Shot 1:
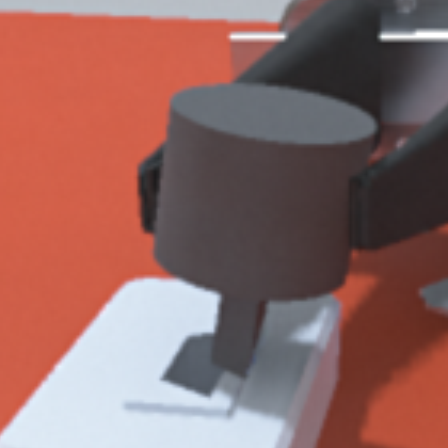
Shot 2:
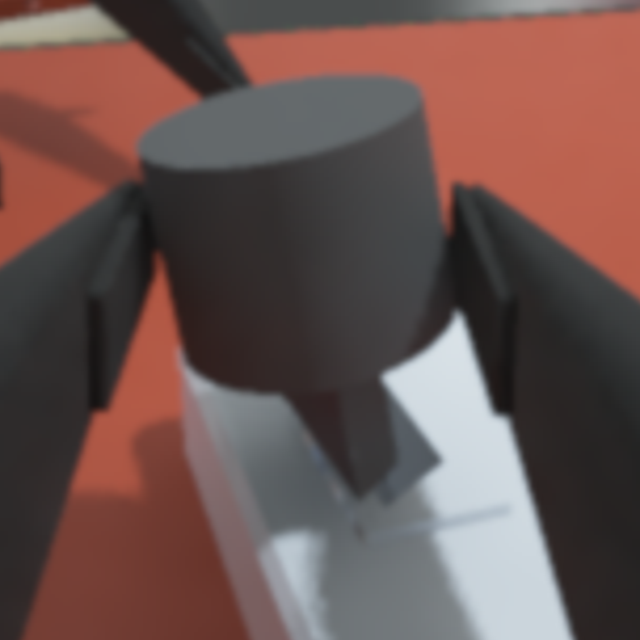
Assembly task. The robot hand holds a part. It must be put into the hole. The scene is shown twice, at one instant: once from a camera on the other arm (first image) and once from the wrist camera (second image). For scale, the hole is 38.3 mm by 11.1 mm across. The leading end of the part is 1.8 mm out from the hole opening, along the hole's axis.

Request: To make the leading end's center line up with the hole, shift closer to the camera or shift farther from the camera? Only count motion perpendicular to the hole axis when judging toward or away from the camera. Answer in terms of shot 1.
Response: Closer

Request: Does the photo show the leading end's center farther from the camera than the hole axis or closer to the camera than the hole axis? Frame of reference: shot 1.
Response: Farther

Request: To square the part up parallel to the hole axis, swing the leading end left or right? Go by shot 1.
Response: Right

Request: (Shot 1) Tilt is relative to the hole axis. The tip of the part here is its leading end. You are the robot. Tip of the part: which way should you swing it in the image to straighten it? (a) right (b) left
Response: a

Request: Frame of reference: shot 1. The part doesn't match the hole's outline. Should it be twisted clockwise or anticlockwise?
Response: clockwise

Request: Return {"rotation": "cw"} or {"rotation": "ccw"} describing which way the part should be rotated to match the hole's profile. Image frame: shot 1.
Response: {"rotation": "cw"}

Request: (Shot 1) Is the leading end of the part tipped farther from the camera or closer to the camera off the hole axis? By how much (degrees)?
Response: Farther, 3 deg

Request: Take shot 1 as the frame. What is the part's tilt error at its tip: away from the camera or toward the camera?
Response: The tip is off by 3° away from the camera.

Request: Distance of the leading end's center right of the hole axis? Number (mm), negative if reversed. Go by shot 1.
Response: 6.9

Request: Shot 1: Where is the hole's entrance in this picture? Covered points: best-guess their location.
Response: (201, 358)

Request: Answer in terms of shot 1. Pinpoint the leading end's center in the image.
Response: (237, 345)

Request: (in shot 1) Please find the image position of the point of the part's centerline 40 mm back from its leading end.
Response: (267, 144)

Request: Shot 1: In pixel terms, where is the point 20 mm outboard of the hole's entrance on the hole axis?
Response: (201, 259)

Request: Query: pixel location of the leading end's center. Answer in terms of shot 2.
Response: (342, 435)

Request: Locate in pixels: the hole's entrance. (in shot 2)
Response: (375, 424)

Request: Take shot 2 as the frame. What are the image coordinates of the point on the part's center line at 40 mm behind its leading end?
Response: (287, 159)

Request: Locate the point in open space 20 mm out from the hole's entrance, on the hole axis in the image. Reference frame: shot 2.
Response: (370, 291)

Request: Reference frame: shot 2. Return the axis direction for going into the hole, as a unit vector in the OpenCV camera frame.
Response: [0.04, 0.98, 0.19]

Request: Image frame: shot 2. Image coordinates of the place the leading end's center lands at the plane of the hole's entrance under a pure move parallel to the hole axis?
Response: (342, 447)

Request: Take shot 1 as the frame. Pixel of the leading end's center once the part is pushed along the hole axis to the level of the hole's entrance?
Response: (237, 353)
